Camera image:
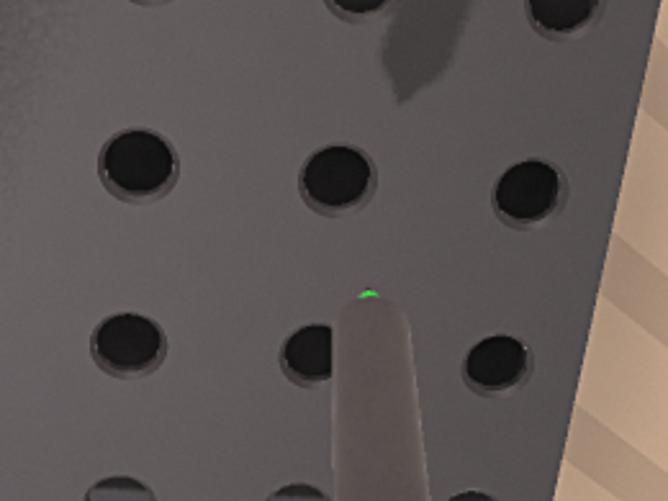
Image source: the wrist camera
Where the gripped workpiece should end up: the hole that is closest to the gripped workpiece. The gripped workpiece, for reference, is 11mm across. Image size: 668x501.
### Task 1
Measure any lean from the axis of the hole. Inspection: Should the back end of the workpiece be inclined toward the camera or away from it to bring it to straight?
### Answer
The back end should be inclined 6.2° away from the camera.
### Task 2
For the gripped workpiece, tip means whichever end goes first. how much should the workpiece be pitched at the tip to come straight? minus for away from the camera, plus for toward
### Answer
+6.2°
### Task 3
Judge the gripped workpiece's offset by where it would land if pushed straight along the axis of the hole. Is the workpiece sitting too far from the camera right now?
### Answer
Yes
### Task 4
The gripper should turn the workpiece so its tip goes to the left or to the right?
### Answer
So the tip goes to the left.
